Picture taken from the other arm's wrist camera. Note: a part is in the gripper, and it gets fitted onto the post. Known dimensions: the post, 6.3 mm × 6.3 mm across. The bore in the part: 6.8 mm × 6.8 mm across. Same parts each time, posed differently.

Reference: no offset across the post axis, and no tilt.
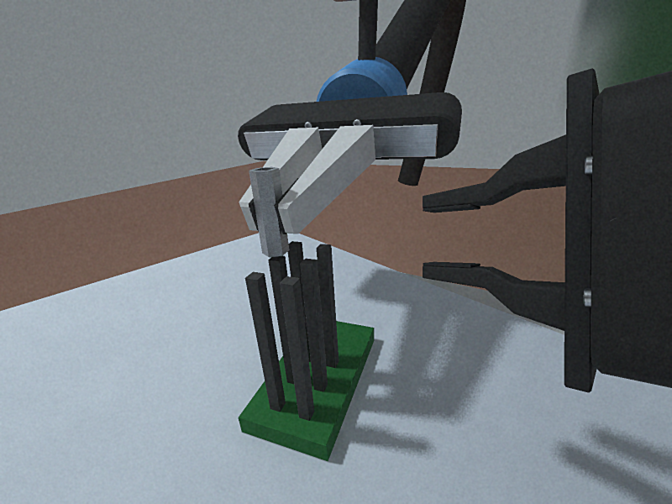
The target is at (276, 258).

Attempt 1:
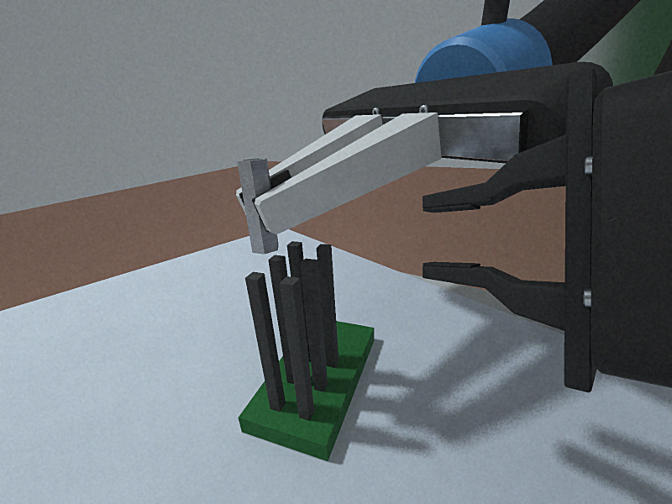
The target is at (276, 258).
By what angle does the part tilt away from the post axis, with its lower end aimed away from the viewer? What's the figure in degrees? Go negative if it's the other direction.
-2.2

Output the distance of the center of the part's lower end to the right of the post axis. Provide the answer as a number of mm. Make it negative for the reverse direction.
-4.4

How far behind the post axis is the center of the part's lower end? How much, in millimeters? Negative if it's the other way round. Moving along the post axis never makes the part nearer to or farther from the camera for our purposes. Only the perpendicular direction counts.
-7.0

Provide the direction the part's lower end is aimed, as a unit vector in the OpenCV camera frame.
[0.06, 0.93, 0.37]

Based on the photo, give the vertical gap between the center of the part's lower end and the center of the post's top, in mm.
8.2 mm

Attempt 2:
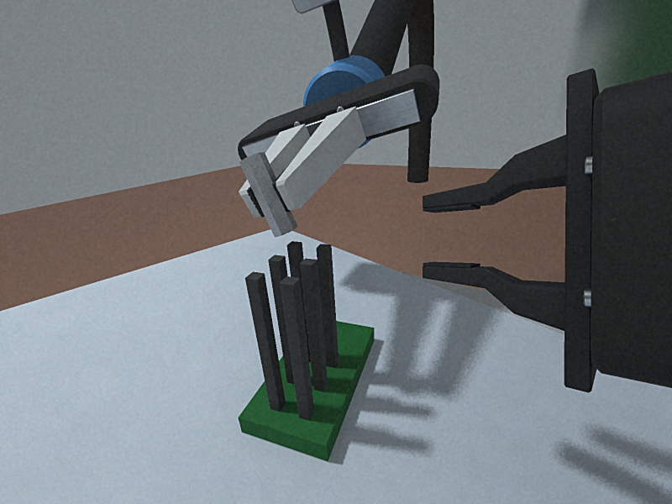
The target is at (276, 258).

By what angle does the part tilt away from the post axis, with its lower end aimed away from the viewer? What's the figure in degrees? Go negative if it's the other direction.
-12.7

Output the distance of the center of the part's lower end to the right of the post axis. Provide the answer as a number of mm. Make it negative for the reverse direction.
6.4

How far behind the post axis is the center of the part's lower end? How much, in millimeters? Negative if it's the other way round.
9.6

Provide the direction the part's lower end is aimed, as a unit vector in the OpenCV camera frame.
[0.38, 0.89, 0.23]

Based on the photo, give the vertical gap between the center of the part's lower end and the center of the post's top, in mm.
9.4 mm

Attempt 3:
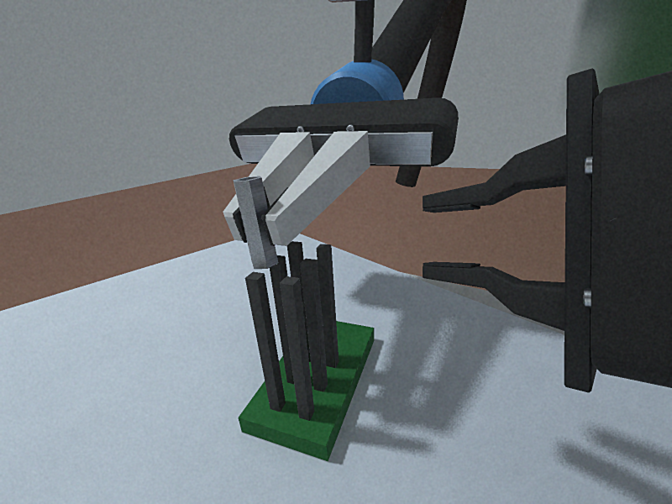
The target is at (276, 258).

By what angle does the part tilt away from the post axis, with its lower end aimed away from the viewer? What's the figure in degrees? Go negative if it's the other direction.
-2.3

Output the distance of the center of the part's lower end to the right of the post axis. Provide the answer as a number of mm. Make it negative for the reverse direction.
-5.7

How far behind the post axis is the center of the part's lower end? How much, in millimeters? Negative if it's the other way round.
-6.1

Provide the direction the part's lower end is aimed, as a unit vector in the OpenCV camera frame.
[0.11, 0.92, 0.37]

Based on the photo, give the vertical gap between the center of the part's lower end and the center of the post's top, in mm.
0.5 mm

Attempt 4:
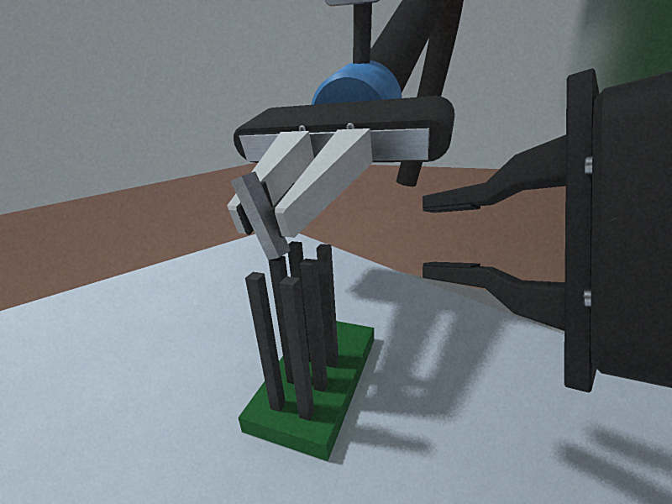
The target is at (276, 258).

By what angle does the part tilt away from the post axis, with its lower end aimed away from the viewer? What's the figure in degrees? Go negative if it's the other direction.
-10.7

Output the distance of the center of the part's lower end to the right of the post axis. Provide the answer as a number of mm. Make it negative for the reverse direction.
1.5

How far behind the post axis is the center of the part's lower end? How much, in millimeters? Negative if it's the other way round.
-1.0

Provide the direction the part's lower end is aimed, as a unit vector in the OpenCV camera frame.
[0.36, 0.89, 0.27]

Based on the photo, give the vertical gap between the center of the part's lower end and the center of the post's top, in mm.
2.2 mm

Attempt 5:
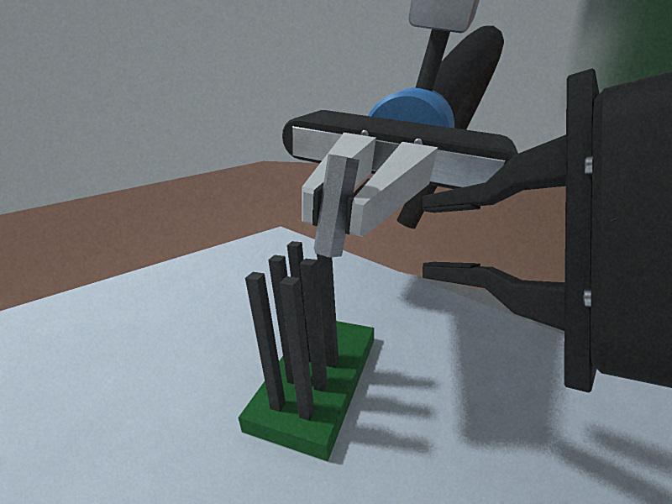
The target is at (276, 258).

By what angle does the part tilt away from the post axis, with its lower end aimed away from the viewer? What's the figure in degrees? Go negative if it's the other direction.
-3.8

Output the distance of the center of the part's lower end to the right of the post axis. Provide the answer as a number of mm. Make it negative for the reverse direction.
23.0

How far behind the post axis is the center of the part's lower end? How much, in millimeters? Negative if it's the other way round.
-21.3

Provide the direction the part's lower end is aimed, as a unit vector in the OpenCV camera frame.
[-0.17, 0.94, 0.30]

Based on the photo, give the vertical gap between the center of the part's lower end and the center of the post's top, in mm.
9.3 mm
